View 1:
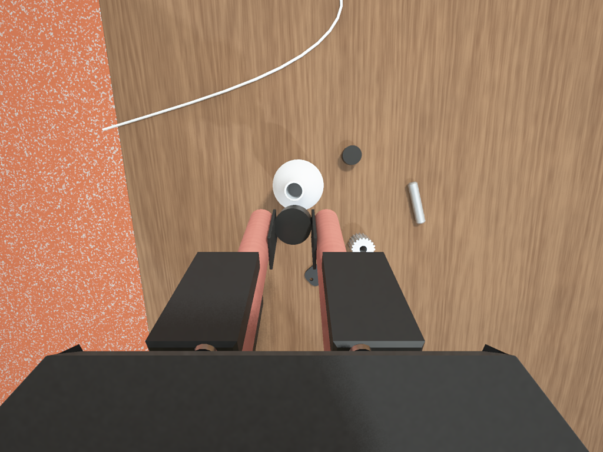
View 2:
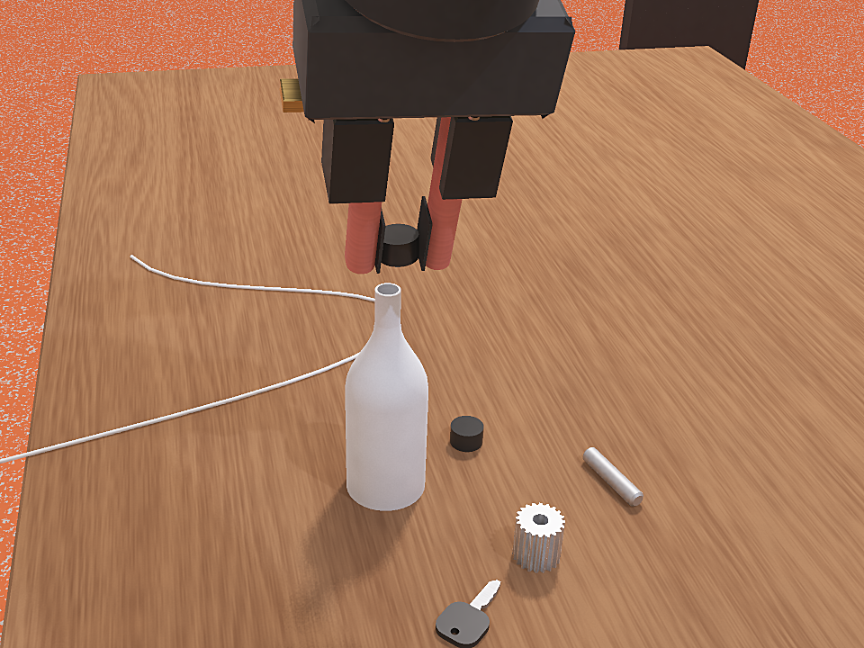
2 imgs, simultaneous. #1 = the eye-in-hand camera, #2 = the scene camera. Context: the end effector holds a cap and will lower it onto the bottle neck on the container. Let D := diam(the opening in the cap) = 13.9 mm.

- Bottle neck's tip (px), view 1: [294, 191]
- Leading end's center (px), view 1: [294, 221]
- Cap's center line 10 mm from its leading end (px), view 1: [292, 226]
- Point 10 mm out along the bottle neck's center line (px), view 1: [293, 192]
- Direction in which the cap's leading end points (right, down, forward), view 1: [0.07, -0.23, 0.97]
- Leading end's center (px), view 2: [398, 256]
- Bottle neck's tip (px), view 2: [387, 289]
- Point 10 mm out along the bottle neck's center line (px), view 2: [388, 270]
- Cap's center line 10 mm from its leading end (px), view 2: [397, 237]
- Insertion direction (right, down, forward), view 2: [-0.03, 0.84, 0.53]
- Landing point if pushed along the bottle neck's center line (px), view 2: [397, 304]
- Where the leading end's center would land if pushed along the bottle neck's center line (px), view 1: [296, 214]
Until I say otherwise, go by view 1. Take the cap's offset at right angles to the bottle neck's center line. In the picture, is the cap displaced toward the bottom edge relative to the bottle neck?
Yes
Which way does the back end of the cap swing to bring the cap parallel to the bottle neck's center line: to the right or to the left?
Right
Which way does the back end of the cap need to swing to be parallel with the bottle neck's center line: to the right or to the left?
Right
